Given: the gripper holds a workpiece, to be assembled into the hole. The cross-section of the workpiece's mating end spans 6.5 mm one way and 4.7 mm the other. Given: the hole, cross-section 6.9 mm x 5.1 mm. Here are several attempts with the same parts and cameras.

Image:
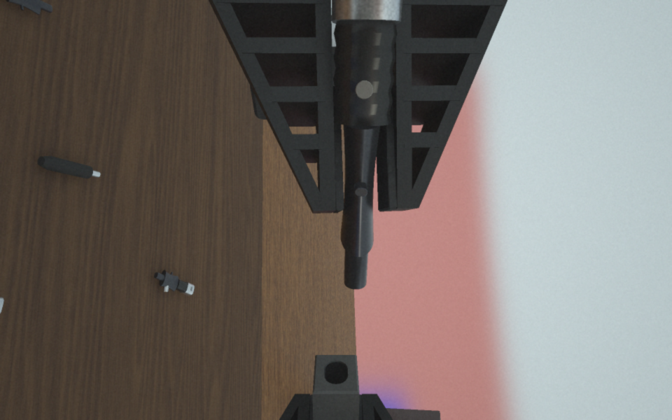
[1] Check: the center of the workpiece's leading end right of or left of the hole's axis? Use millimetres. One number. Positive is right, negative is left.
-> 4.0
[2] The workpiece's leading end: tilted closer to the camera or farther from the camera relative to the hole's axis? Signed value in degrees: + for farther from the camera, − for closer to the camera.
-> 2
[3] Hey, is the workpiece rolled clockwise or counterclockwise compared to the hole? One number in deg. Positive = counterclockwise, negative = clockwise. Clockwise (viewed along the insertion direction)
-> -2
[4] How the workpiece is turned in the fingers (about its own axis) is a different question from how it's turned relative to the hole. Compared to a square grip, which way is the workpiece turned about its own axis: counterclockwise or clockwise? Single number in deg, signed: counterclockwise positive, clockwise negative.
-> -6

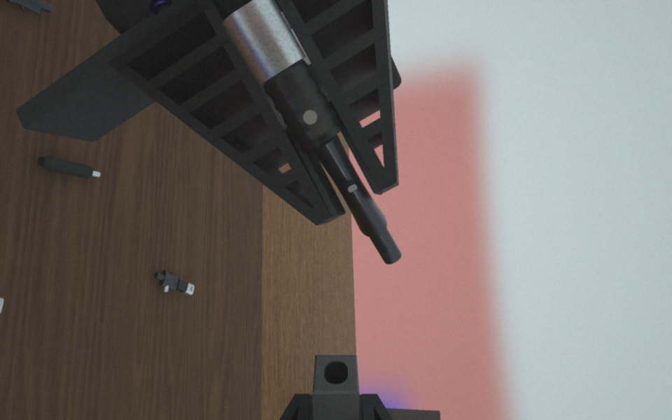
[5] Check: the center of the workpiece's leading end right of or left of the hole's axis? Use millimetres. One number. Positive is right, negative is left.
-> 12.4
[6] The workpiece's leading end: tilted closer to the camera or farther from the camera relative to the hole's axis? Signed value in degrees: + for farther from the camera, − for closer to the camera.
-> 4
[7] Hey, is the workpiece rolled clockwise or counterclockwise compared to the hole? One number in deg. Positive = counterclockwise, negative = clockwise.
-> 8
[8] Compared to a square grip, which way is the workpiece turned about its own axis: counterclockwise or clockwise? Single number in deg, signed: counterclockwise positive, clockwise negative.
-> 8

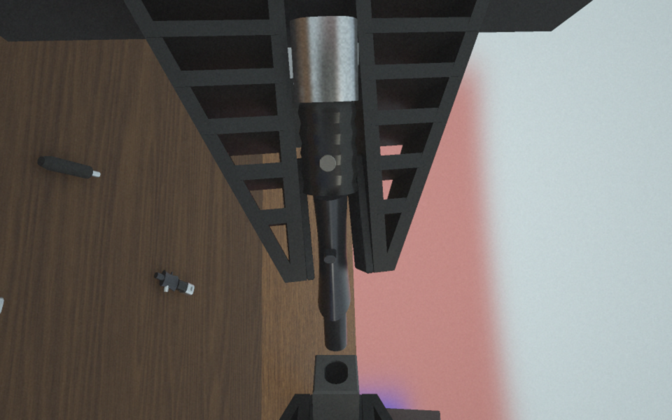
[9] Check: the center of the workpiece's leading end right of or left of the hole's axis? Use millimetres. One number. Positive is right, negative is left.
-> 0.0
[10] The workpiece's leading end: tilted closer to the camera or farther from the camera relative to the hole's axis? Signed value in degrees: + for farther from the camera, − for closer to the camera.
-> -4
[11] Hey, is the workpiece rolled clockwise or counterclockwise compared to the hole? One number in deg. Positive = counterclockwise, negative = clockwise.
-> -2
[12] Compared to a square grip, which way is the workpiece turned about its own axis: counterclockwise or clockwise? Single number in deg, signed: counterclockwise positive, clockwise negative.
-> -12

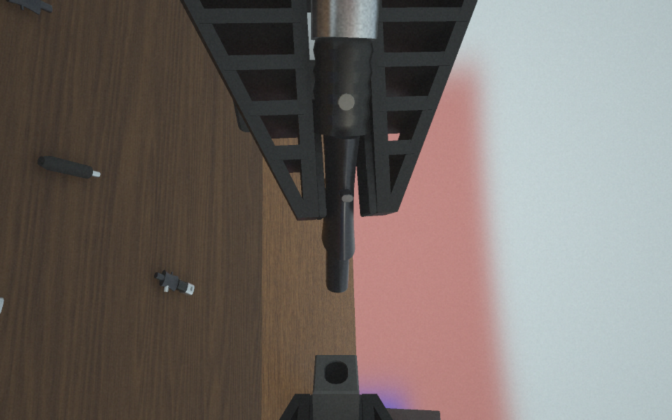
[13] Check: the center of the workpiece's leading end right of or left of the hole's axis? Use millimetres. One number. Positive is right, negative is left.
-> 0.2
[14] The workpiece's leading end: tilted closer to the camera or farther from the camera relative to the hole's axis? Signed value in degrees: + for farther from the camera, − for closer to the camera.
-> 0
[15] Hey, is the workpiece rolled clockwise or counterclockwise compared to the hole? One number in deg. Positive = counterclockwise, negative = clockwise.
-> 7
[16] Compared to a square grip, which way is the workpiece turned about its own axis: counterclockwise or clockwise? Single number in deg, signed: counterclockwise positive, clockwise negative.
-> 0

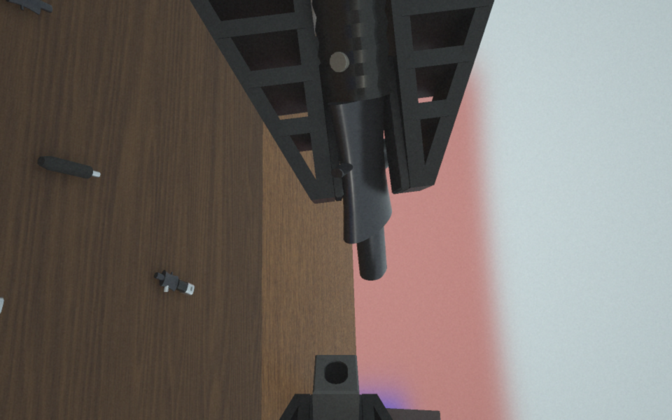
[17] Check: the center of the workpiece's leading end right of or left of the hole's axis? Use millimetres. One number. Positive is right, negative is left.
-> 7.5
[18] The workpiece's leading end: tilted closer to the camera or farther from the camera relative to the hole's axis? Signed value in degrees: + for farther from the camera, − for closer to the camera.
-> 2
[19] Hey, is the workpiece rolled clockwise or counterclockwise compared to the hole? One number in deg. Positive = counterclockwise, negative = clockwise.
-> -26
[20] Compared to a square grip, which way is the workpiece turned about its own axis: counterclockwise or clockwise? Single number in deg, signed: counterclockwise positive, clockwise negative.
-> -29

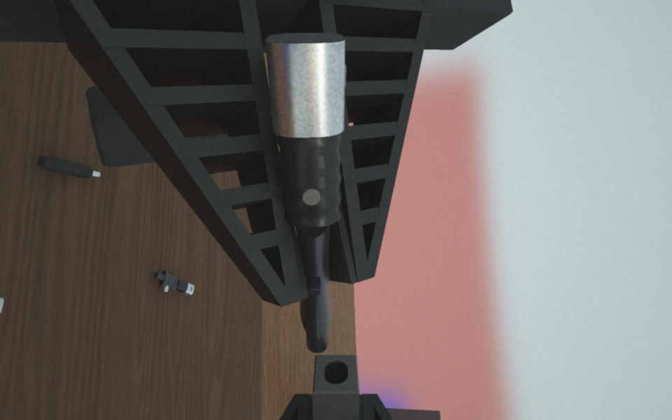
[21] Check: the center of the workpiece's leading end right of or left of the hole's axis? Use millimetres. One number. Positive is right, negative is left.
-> -4.1
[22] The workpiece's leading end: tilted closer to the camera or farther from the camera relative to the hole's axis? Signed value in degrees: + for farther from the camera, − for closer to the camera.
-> 9
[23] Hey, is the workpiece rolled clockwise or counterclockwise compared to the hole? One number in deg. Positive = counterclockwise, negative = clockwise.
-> 3
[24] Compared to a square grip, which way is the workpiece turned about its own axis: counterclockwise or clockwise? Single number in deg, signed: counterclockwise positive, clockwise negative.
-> -27

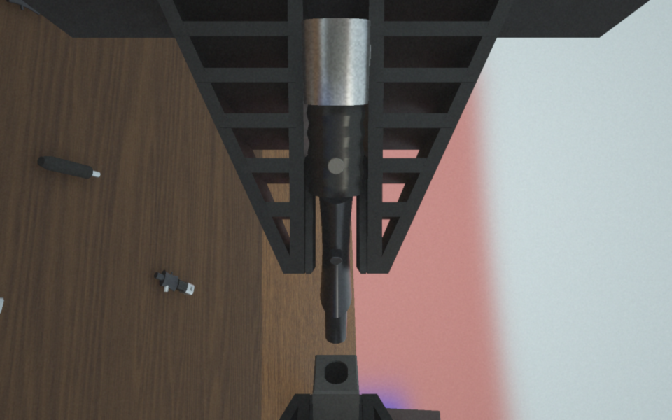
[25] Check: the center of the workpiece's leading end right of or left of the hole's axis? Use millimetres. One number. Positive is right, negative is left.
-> 0.0
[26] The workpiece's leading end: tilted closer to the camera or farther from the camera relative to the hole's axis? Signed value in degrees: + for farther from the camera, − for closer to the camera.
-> 0
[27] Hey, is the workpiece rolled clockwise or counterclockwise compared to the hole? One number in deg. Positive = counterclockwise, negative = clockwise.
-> 0
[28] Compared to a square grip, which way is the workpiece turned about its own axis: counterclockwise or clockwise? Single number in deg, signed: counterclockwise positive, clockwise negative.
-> 0

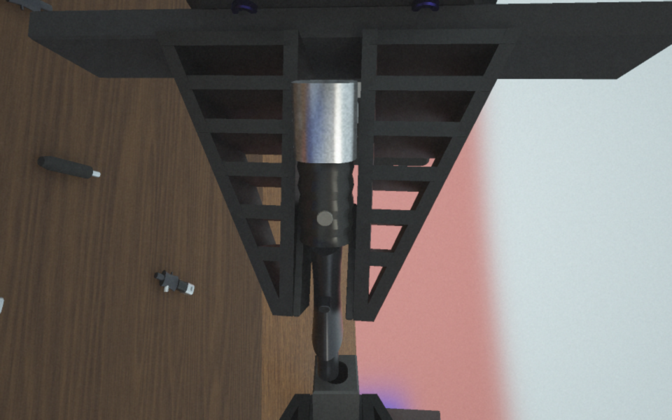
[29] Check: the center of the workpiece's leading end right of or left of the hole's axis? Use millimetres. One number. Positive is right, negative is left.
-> -1.8
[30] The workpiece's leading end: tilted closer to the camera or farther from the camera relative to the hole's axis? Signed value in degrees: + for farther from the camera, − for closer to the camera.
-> 0
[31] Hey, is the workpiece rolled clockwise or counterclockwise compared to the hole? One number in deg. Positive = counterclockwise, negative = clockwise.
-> -2
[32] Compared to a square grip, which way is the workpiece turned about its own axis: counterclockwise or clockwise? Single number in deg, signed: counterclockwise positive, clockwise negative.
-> 5
